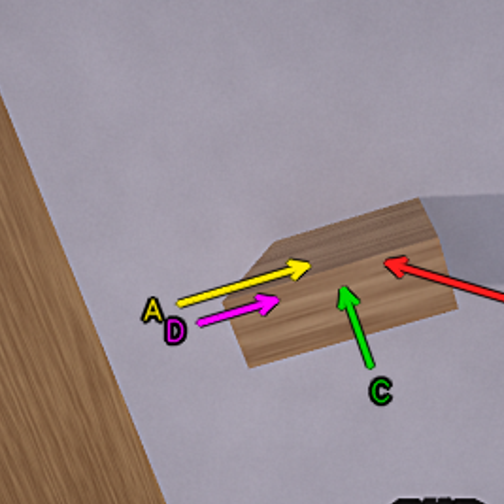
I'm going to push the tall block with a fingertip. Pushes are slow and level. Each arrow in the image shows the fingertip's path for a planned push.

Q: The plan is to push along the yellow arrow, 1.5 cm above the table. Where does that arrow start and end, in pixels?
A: From (179, 303) to (306, 265)

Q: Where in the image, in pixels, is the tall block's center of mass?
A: (347, 268)

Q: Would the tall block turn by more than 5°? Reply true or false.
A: false
